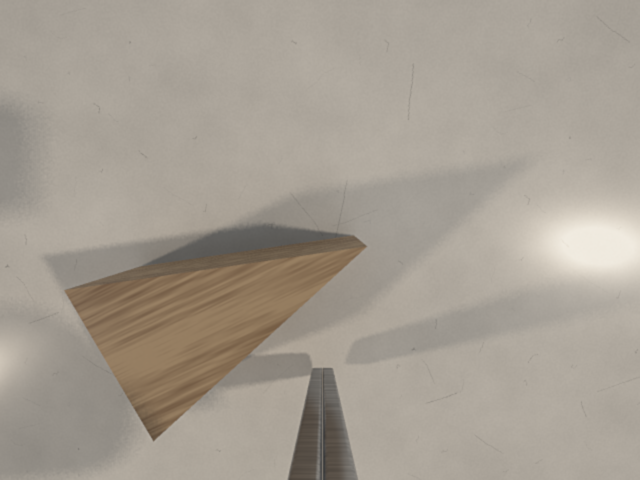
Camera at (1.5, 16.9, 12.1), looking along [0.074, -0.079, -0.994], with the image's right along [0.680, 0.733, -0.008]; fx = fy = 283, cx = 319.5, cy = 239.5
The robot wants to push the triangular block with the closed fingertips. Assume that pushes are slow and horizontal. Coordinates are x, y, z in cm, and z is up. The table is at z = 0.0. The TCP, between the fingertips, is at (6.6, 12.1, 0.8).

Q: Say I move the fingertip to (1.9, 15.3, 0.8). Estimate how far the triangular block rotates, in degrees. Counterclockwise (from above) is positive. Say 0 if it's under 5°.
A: 23

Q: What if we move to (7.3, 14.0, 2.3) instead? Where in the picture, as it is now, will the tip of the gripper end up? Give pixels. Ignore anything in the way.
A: (372, 379)

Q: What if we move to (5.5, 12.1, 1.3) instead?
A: (302, 362)

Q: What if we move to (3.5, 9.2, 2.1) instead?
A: (208, 386)

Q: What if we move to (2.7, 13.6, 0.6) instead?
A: (284, 284)
